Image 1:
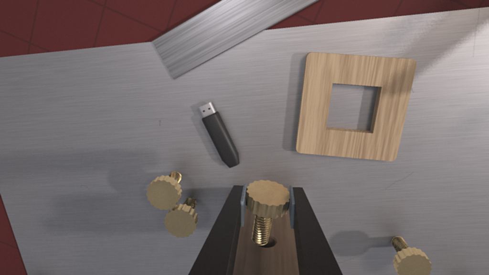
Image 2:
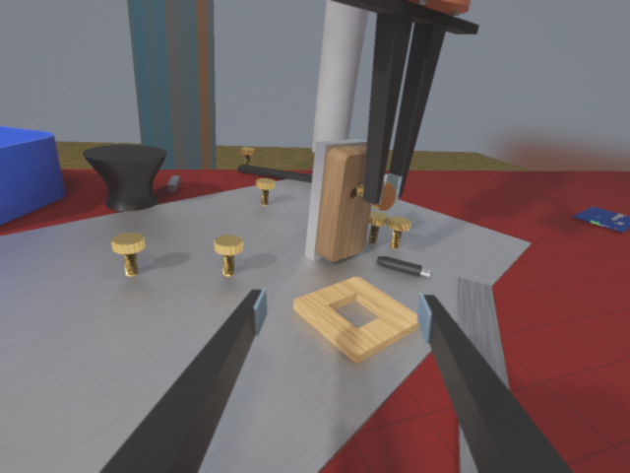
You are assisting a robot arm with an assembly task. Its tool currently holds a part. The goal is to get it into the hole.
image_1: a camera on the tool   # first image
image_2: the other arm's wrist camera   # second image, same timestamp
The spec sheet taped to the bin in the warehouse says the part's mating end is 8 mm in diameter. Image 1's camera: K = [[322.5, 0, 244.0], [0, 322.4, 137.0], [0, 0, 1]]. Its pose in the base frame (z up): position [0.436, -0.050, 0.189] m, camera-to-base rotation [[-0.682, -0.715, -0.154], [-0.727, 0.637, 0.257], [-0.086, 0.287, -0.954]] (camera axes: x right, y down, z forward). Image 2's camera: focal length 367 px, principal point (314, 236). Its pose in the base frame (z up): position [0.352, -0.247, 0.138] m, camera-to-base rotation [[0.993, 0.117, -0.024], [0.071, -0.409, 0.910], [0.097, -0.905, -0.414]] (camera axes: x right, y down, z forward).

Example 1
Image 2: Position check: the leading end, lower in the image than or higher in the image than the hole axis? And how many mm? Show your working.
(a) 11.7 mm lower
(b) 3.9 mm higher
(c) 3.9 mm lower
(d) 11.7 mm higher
Leading end at (360, 190), hole at (354, 193)
Gap along the axis ≈ 2.6 mm
Pushed straight in, it lands at (357, 189)
Its miss has a component of 5.4 px toward the top of the picture
Scale that way ≈ 1.38 px/mm
Offset = 5.4 / 1.38 = 3.9 mm
=> b
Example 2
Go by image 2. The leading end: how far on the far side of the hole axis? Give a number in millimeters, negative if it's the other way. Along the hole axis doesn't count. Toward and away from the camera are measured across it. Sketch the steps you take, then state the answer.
Image 2: leading end at (360, 190), hole at (354, 193)
Image 1: leading end at (259, 239), hole at (266, 241)
Let g be the gap along the axis, d the offset away from image 2's camera, and s the offset downward in image 2
s ≈ -3.9 mm
In image 2 it looks 3.1 mm out along the axis: 0.8 g + 0.6 d + 0.01 s = 3.1
In image 1 it looks -3.0 mm across the axis (right is positive): -0.93 d + 0.37 s = -3.0
Solving: g = 2.7 mm, d = 1.7 mm
=> +1.7
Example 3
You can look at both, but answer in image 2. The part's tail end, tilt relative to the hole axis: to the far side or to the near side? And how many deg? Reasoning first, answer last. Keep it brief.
Leading end at (360, 190)
20 mm back along its center line: (380, 195)
If it were straight, that would be at (382, 198)
The difference has a component of 2.8 px to the near side
At about 0.79 px/mm, that's 2.8 / 0.79 = 3.5 mm
Its tail end leans asin(3.5 / 20) = 10° that way, so its leading end points to the far side
=> Near side, 10 deg
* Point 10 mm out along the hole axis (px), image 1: (266, 222)
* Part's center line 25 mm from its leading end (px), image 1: (268, 194)
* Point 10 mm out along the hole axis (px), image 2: (365, 197)
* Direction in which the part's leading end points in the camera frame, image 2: [-0.57, -0.28, 0.77]
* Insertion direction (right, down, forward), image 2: [-0.68, -0.36, 0.64]
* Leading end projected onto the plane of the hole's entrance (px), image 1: (259, 244)
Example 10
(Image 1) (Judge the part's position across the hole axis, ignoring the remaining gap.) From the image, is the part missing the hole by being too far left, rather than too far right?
Yes
